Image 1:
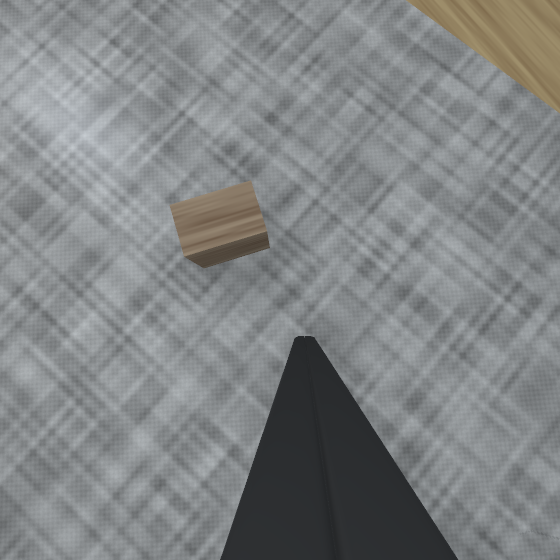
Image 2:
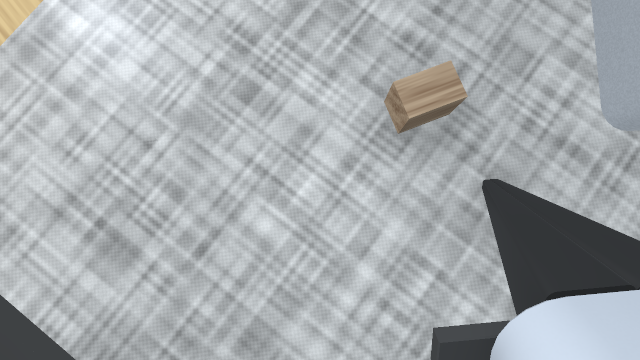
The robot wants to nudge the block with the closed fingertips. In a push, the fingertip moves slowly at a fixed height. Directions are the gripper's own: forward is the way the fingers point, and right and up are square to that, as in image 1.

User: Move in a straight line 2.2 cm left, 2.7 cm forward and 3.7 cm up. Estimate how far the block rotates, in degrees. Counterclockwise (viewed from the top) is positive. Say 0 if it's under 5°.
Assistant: 13
